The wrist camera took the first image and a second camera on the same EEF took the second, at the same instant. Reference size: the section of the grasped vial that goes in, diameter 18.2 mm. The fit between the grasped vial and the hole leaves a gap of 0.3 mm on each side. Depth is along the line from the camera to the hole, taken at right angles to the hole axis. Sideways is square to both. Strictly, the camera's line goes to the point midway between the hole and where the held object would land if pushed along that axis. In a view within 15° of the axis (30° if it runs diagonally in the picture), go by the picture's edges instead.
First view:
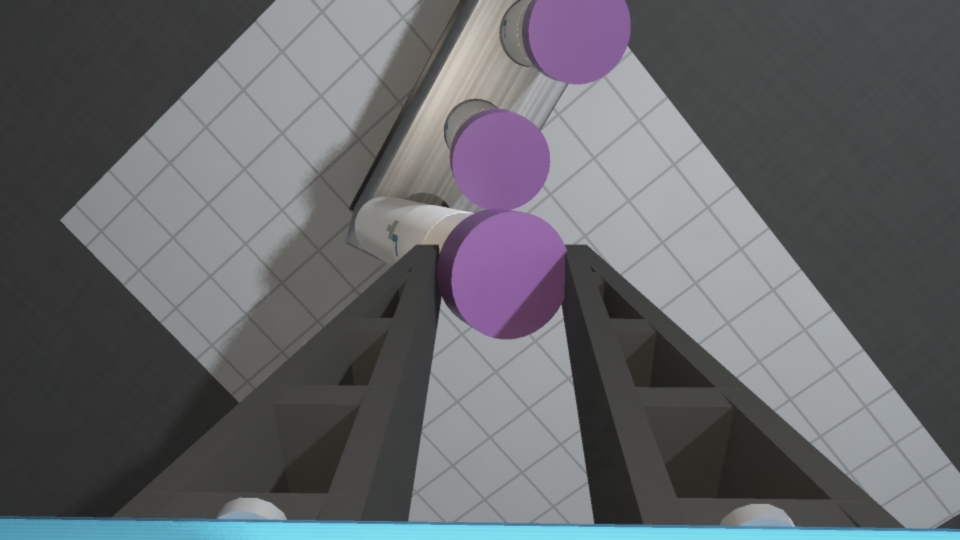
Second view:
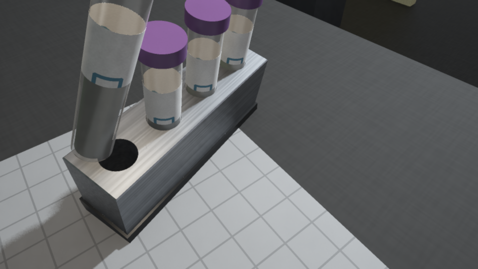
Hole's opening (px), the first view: [423, 222]
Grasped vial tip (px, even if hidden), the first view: [384, 226]
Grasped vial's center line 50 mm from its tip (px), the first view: [434, 245]
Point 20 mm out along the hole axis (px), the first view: [425, 241]
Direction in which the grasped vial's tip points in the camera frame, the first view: [-0.37, -0.15, 0.92]
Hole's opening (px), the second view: [118, 154]
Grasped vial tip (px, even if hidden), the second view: [91, 148]
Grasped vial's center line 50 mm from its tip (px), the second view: [109, 64]
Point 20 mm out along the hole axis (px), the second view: [111, 129]
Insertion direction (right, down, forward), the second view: [-0.16, 0.59, 0.79]
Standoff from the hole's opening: 2.7 mm
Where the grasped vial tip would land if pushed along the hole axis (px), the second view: [93, 151]
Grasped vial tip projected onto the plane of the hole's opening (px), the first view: [384, 223]
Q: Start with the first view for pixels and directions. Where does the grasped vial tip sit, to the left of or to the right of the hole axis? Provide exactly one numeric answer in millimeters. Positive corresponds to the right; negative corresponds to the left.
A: -11.8
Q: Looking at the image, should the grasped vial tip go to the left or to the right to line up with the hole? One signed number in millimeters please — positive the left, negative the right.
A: -11.8
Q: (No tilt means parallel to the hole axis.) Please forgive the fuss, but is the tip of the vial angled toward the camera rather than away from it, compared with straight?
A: No
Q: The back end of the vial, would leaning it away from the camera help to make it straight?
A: Yes
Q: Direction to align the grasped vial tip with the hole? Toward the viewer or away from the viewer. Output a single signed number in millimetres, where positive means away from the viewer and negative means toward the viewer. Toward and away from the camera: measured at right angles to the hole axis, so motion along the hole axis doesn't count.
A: -0.2
